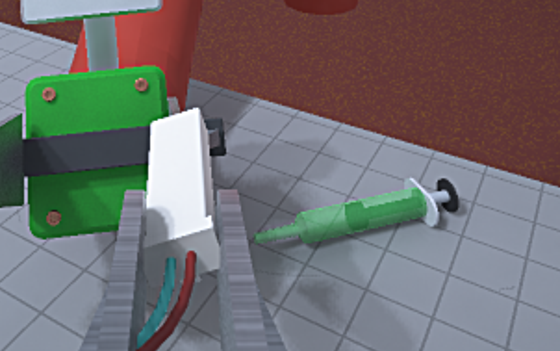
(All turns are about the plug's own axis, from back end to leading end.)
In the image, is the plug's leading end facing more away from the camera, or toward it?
away
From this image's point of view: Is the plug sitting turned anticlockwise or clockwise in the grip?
anticlockwise
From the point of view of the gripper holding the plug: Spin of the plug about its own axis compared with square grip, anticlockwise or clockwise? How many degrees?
18° anticlockwise
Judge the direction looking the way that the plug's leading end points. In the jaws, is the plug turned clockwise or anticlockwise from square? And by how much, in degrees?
18° anticlockwise
